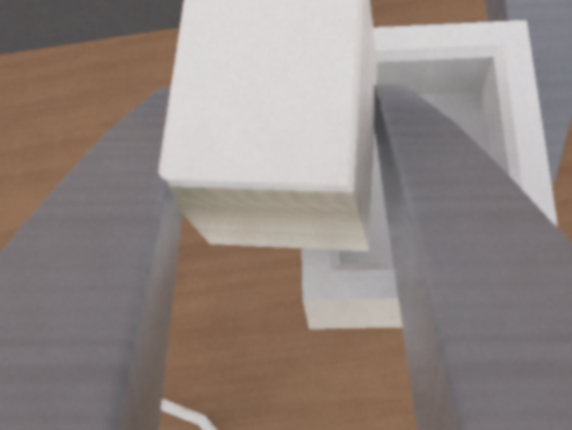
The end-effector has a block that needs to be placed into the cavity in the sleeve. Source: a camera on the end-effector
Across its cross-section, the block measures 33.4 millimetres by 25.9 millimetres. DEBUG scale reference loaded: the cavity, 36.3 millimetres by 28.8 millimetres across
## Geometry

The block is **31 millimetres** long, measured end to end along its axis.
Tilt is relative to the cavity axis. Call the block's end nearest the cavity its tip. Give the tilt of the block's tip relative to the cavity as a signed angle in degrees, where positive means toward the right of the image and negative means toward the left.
+5.4°
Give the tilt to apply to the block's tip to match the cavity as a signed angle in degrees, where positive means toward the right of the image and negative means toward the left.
-5.4°
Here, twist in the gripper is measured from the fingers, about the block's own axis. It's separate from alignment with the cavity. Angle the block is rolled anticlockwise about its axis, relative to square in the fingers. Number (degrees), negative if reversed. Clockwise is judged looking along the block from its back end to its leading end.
-5.8
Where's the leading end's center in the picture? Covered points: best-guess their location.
[296, 151]
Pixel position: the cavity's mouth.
[421, 152]
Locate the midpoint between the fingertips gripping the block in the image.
[281, 99]
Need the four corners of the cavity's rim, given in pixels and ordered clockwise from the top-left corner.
[331, 60], [495, 52], [522, 256], [339, 261]
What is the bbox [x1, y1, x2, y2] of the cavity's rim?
[331, 52, 522, 261]
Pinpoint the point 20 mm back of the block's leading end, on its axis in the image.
[277, 103]
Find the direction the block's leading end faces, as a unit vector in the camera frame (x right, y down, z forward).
[0.18, 0.41, 0.90]
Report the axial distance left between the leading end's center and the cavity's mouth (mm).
1
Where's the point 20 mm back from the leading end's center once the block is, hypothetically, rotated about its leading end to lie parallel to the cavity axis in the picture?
[289, 103]
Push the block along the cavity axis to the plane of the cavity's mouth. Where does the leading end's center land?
[297, 154]
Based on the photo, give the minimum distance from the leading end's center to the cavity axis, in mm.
21
